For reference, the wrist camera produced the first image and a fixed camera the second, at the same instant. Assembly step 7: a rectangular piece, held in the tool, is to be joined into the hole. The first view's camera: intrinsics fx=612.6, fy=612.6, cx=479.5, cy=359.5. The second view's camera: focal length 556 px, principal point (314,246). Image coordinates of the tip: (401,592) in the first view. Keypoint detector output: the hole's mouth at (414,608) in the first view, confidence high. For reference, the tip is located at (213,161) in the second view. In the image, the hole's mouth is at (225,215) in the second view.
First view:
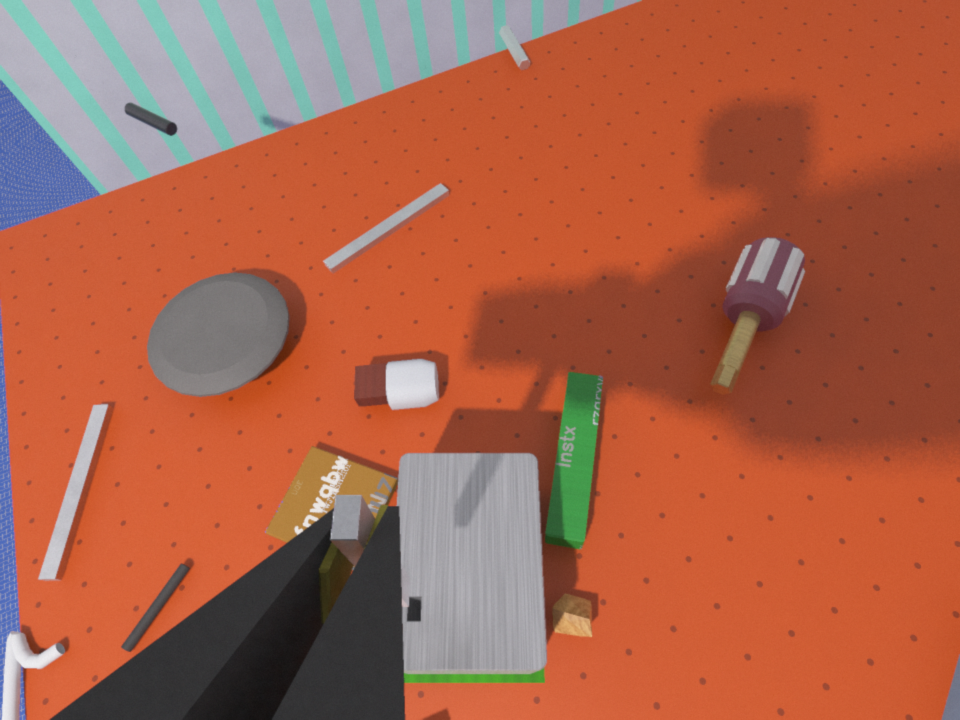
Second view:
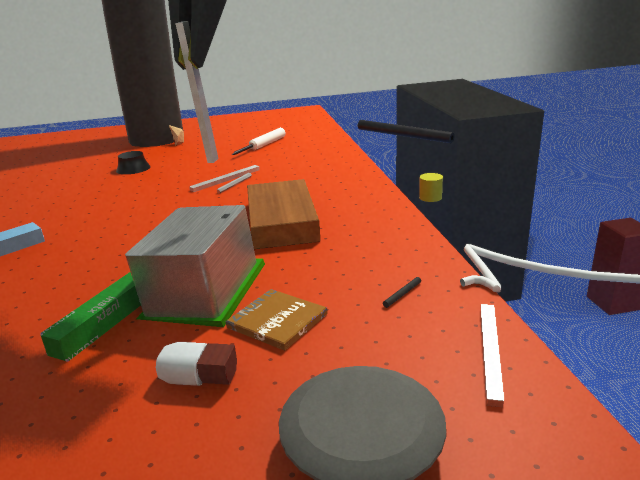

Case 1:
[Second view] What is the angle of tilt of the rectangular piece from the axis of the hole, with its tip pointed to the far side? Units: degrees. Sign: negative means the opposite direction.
0
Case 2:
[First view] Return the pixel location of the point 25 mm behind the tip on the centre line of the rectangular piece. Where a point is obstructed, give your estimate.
(389,576)
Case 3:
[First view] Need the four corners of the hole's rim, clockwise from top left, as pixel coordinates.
(408,596), (421,596), (420,621), (406,621)
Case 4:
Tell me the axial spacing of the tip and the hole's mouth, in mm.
36.1 mm
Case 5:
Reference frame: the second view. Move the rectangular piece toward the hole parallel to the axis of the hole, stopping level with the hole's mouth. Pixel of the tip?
(225,215)
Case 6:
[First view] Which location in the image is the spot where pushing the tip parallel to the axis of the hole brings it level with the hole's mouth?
(414,608)
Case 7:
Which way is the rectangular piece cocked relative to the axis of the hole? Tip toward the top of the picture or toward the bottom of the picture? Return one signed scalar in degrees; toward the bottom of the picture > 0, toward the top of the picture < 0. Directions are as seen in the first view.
0
